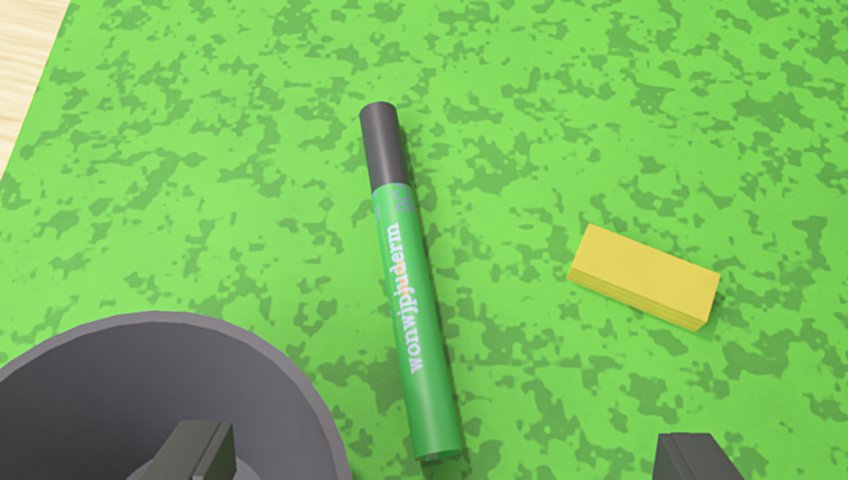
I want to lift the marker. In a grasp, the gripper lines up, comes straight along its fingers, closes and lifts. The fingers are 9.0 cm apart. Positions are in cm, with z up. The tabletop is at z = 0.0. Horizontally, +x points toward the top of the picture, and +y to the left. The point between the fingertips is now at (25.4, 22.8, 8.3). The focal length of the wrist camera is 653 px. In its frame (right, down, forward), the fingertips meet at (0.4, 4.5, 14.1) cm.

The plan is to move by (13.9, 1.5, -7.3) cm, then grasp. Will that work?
Yes.
